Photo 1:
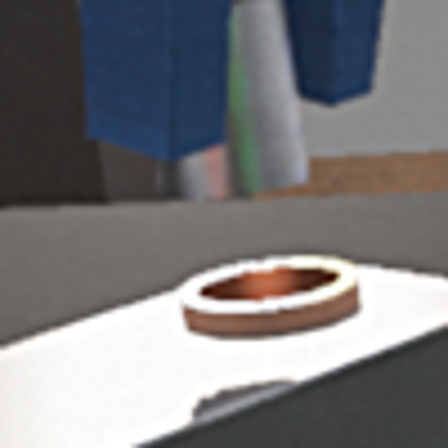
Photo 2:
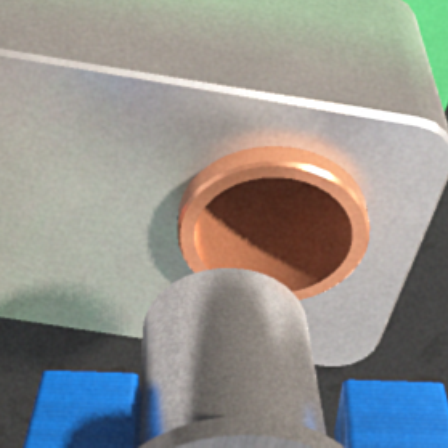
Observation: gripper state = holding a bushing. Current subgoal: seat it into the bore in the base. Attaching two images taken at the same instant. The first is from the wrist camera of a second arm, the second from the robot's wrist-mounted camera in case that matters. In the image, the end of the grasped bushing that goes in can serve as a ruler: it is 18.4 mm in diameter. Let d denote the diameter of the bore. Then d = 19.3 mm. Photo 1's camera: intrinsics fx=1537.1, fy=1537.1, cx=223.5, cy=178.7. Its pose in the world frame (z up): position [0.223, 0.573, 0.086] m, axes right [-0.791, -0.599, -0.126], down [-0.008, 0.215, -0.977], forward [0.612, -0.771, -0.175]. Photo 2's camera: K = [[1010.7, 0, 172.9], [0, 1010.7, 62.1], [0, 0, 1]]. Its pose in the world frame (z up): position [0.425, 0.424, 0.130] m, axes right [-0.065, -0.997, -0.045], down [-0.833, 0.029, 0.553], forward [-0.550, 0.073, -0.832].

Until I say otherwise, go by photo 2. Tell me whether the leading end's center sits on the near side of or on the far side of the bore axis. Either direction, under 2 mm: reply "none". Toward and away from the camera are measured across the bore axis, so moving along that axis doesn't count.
none
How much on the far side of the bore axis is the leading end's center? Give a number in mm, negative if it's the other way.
1
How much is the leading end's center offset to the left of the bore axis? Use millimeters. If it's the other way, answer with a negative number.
6
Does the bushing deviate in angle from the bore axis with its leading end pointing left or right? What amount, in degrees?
Left, 3.2°
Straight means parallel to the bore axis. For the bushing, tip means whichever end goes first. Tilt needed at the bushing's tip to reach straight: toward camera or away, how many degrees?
Toward, 4.0°
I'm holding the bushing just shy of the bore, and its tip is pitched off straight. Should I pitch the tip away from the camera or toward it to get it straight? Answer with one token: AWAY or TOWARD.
TOWARD
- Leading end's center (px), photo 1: [234, 188]
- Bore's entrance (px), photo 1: [268, 283]
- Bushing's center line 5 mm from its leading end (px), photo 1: [228, 148]
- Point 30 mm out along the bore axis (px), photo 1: [239, 49]
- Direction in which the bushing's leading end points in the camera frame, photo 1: [0.15, 0.99, 0.09]
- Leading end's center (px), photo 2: [225, 331]
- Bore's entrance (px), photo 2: [273, 237]
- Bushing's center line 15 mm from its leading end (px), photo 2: [232, 441]
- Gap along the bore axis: 14 mm
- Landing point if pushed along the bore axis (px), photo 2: [225, 245]
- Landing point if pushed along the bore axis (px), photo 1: [248, 296]
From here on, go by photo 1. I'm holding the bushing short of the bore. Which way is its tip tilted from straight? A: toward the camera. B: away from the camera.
A
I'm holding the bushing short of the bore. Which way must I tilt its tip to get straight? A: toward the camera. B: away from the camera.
B
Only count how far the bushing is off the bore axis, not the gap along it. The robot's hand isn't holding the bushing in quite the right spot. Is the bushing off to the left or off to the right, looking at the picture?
It's off to the left.
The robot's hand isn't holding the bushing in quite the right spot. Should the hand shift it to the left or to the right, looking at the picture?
It should shift it to the right.
